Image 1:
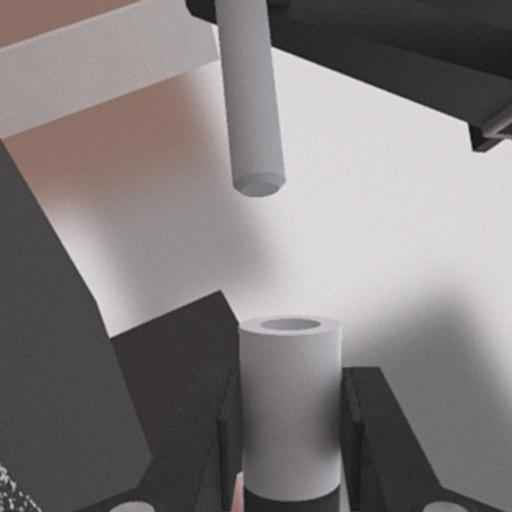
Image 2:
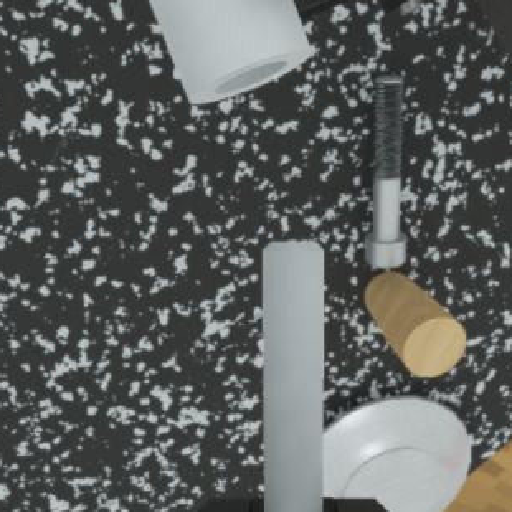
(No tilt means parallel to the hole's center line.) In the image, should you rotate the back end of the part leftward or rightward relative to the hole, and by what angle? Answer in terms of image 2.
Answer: Rightward, 21°

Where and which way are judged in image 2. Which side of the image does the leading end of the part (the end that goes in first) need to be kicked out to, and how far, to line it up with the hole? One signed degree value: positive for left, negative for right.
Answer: 21°

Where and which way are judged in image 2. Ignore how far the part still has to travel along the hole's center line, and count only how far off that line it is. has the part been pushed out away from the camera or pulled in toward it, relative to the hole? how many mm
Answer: pushed out away from the camera, 4 mm

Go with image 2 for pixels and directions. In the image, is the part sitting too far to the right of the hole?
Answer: No

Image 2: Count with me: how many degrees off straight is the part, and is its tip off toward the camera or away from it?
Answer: 3 degrees, away from the camera.

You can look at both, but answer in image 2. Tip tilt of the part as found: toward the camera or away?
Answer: As found, the tip is tilted 3° away from the camera.

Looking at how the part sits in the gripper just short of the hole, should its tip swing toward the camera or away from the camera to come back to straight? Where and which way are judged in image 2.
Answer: Its tip should swing 3° toward the camera.
